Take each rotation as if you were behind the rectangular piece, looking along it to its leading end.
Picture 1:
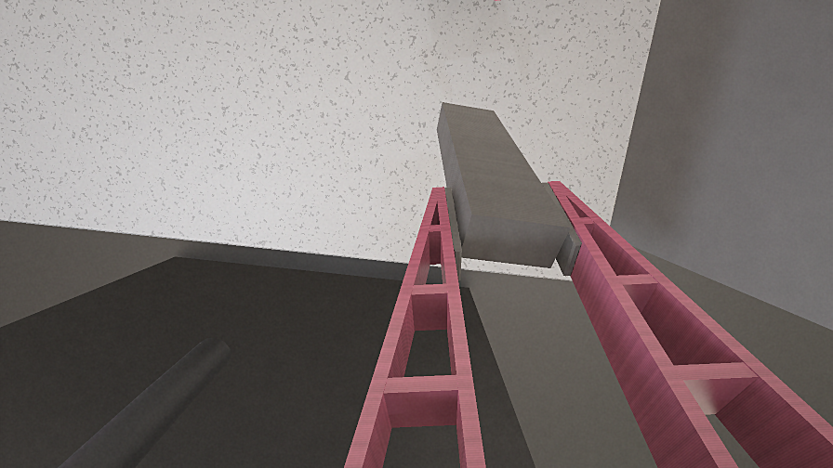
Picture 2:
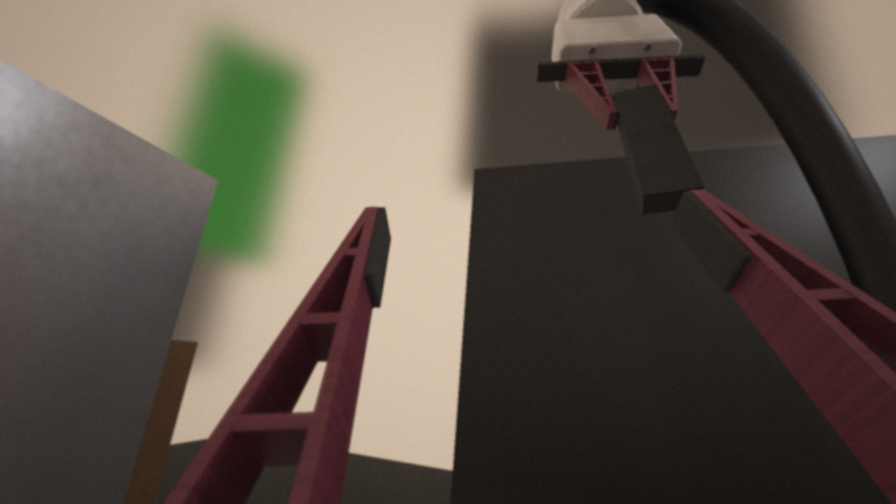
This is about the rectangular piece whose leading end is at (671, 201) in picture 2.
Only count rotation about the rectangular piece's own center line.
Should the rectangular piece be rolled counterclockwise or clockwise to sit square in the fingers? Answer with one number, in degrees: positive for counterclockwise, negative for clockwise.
12.2
